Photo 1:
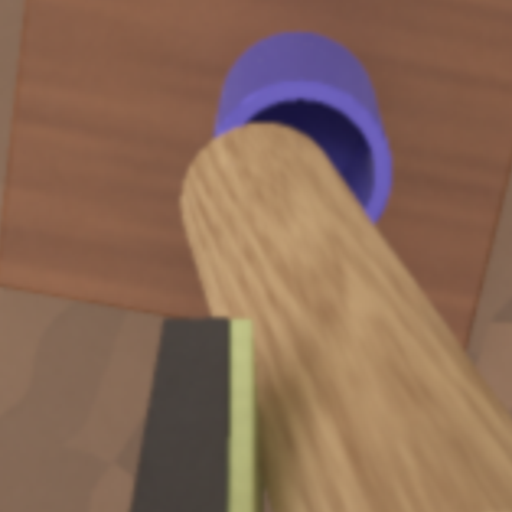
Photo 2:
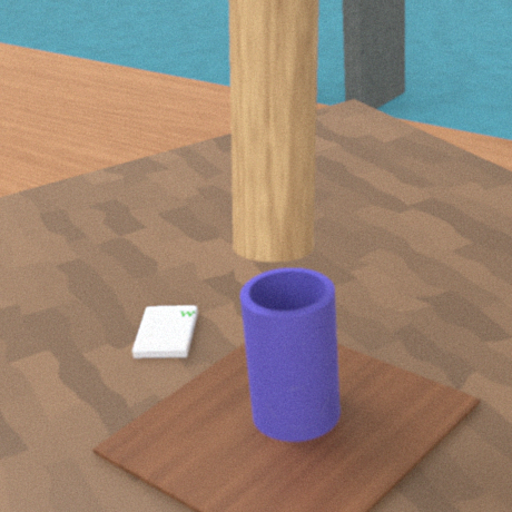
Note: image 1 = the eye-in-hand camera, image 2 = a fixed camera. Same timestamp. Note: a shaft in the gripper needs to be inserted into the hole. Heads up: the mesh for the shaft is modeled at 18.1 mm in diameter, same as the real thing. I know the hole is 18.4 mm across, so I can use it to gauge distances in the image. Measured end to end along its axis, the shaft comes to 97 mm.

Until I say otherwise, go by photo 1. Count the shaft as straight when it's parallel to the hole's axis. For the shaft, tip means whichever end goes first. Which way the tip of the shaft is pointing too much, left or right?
It points too much to the left.
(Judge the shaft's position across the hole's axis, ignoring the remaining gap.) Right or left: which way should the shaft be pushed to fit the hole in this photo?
It should be pushed to the right.
